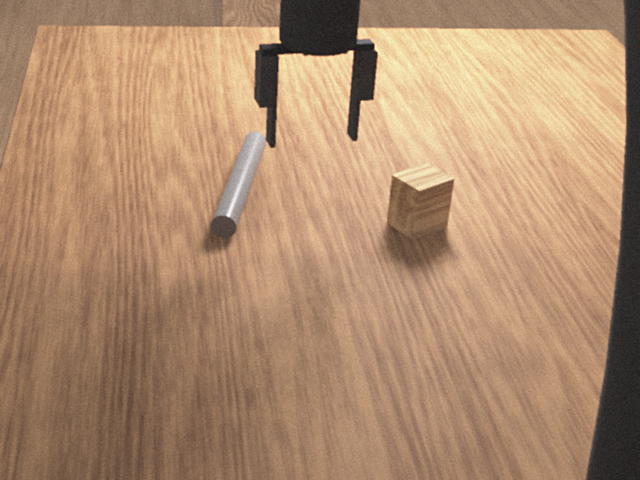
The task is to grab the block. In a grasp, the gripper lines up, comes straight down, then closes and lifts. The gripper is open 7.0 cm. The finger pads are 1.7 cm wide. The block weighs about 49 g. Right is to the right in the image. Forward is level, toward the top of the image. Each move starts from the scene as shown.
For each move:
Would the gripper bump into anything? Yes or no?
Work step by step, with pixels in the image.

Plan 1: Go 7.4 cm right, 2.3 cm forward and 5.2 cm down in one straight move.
Path of the gripper's tip: (311, 141) to (388, 184)
Height above the table: 8.2 cm to 3.0 cm
After 6.8 cm, a finger hits the block at (412, 167).
Answer: Yes

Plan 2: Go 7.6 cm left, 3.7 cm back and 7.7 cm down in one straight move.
Path of the gripper's tip: (311, 141) to (220, 232)
Height above the table: 8.2 cm to 0.5 cm
Nothing is in the way.
Answer: No

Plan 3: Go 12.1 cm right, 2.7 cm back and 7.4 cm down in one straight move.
Path of the gripper's tip: (311, 141) to (441, 235)
Height above the table: 8.2 cm to 0.8 cm
After 6.3 cm, a finger hits the block at (406, 174).
Answer: Yes
